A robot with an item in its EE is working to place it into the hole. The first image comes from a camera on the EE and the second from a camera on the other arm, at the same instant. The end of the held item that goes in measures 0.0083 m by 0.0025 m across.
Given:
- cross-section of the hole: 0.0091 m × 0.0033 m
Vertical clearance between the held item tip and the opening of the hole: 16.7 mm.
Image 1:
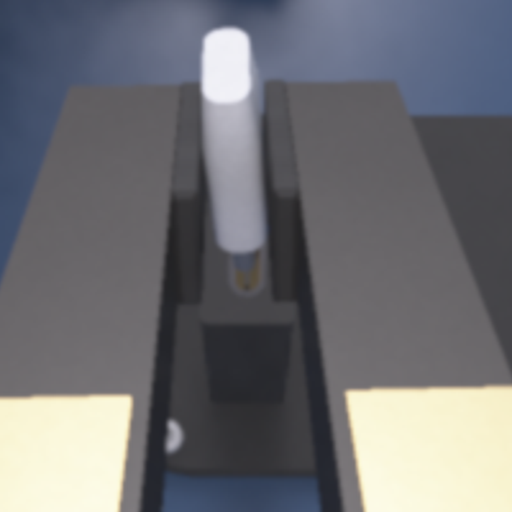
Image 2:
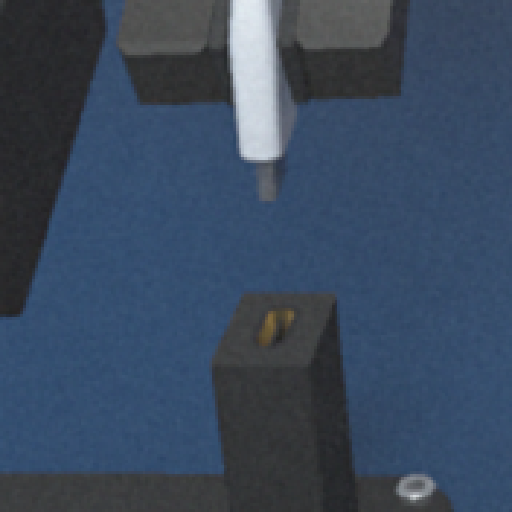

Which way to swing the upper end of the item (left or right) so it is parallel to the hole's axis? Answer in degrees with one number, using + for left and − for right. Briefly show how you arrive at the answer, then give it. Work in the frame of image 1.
Bottom at (244, 242)
20 mm back along its center line: (232, 128)
If it were straight, that would be at (243, 148)
The difference has a component of 10.8 px left
At about 10.24 px/mm, that's 10.8 / 10.24 = 1.1 mm
Its upper end leans asin(1.1 / 20) = 3° that way, so its bottom points right
Answer: -3
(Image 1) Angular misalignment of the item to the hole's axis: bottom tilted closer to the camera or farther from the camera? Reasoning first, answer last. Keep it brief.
If it were straight, the item would be seen about 27° from end-on
It's seen about 34° from end-on
Its upper end leans 34 - 27 = 7° farther from the camera, so its bottom points closer to the camera
Answer: closer
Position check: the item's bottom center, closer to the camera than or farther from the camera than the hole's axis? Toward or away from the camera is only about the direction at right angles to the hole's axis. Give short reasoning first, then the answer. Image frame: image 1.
Image 1: bottom at (244, 242), hole at (247, 260)
Image 2: bottom at (273, 184), hole at (275, 327)
Let g be the gap along the axis, d the offset away from image 1's camera, and s the offset to the right in image 1
s ≈ -0.3 mm
In image 1 it looks 2.1 mm out along the axis: 0.43 g + 0.9 d = 2.1
In image 2 it looks 17.3 mm out along the axis: 0.88 g - 0.47 d + 0.12 s = 17.3
Solving: g = 16.7 mm, d = -5.6 mm
Answer: closer
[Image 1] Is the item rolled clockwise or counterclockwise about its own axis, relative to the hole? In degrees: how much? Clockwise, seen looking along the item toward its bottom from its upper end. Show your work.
Across its bottom, its midline runs from (233, 242) to (255, 241)
Matched to the hole, that would run from (233, 242) to (255, 242)
So it's rolled about 2° counterclockwise
Answer: counterclockwise, 2°
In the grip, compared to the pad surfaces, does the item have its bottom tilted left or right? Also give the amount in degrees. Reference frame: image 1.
right, 3°
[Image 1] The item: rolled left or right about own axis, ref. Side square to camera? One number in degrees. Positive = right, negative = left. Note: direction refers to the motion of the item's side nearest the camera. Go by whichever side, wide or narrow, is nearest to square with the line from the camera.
-4
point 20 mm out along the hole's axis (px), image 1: (246, 185)
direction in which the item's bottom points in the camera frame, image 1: [0.06, 0.63, 0.77]
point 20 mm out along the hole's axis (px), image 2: (258, 180)
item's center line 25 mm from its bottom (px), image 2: (257, 5)
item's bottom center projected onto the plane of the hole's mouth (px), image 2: (286, 304)
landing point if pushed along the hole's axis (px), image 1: (245, 300)
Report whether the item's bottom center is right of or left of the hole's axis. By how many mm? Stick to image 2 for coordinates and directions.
right, 1.8 mm
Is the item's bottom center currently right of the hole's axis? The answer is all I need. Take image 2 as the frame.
yes
